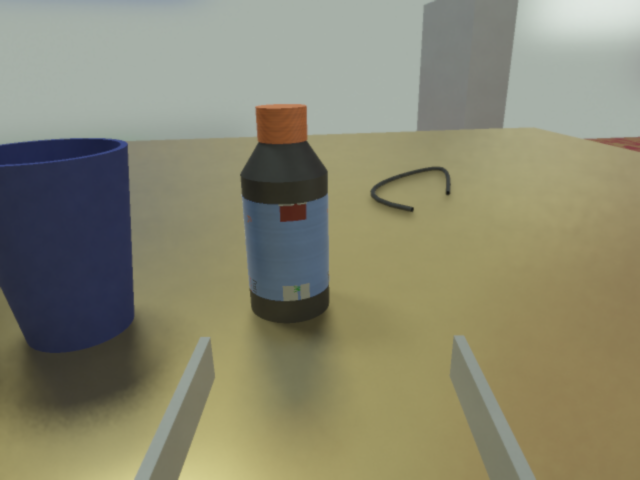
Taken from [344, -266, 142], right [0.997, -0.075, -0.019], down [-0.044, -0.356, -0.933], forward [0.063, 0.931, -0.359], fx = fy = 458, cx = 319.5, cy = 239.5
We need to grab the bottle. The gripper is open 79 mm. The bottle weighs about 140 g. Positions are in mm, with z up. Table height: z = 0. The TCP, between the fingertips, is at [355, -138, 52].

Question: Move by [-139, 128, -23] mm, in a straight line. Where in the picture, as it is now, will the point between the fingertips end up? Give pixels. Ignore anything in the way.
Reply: [76, 274]

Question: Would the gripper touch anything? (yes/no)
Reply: yes

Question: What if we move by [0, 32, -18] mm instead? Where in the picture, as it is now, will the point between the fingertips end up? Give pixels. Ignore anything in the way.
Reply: [324, 346]

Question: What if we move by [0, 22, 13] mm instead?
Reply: [325, 289]

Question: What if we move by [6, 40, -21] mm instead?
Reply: [336, 341]
